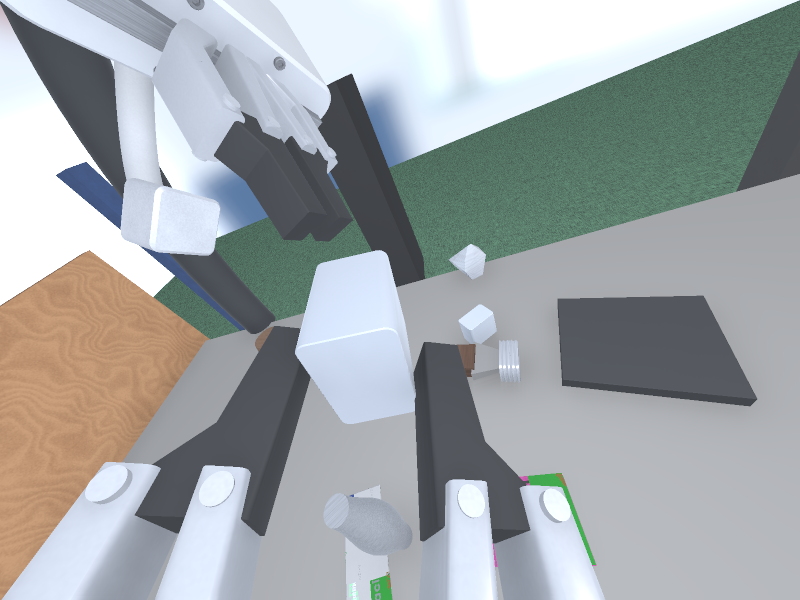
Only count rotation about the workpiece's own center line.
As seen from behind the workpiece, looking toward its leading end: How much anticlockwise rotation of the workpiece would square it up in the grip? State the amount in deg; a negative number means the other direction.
-20
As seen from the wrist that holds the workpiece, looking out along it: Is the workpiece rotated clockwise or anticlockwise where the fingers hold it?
anticlockwise
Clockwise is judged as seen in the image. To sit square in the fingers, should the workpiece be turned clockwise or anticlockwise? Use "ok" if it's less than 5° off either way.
clockwise
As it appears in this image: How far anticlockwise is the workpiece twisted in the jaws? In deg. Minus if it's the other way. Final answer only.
+20
